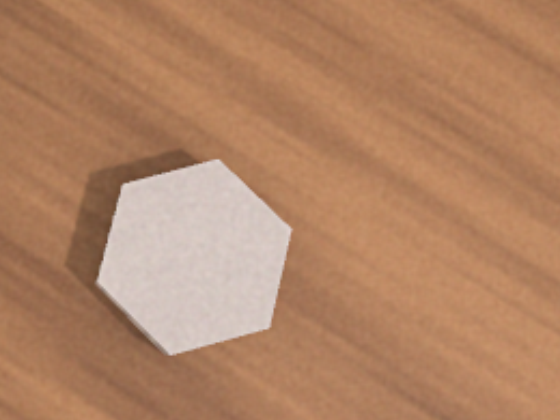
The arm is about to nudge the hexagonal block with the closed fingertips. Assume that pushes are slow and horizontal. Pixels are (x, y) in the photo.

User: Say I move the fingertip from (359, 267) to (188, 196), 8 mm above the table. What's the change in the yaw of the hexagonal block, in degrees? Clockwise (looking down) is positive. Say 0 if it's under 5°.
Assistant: -44
